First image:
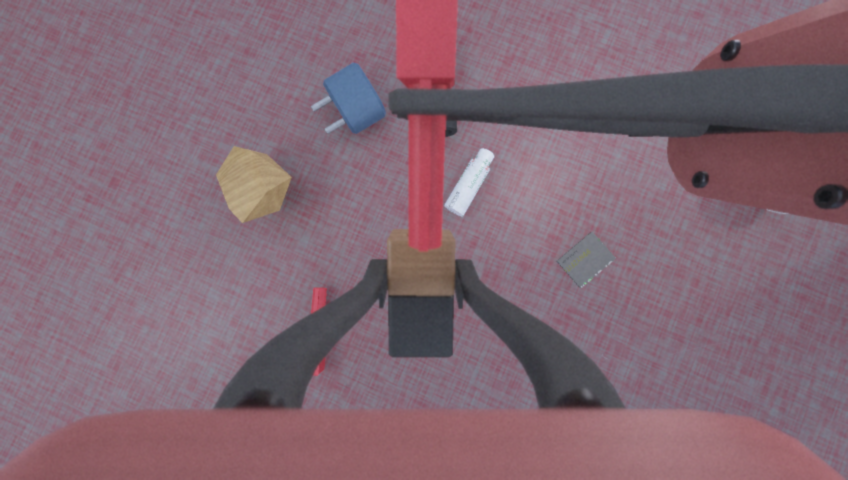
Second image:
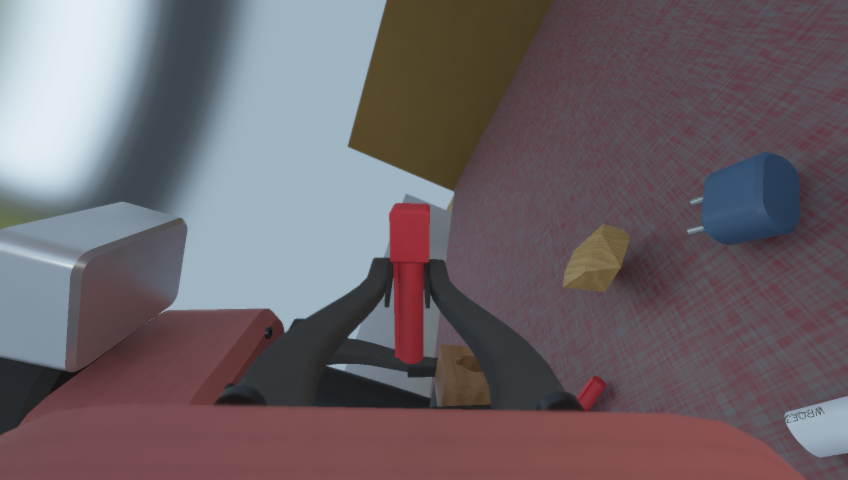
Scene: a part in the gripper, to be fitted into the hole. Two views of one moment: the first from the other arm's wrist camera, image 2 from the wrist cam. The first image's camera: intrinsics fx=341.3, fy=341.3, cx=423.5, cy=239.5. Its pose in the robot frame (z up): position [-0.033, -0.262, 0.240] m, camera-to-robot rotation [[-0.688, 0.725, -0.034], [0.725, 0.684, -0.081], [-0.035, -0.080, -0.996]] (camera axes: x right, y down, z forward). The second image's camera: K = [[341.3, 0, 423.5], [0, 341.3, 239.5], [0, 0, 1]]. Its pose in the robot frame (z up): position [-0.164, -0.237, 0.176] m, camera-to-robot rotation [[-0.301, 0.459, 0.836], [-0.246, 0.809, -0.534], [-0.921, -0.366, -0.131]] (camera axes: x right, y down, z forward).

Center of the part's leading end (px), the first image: (424, 244)
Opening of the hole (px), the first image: (421, 234)
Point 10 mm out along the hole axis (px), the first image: (421, 205)
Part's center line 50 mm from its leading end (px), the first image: (428, 32)
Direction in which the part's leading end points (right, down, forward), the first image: [-0.01, 0.95, 0.31]
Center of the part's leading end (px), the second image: (411, 356)
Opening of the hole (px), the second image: (473, 362)
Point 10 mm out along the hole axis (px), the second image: (478, 339)
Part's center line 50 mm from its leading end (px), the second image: (410, 226)
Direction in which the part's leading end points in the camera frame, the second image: [-0.01, 0.95, 0.30]
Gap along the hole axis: 1.4 mm
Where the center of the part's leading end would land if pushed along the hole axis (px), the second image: (410, 359)
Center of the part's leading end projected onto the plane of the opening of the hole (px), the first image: (424, 249)
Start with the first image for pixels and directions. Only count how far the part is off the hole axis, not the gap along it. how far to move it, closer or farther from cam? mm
farther, 24.4 mm
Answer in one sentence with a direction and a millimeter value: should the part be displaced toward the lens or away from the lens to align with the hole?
It should be displaced 24.4 mm away from the lens.
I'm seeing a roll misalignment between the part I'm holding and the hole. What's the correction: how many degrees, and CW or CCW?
5° CCW
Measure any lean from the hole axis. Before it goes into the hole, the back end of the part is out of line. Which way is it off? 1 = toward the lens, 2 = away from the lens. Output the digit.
1
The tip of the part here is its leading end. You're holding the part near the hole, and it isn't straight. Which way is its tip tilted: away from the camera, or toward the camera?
away
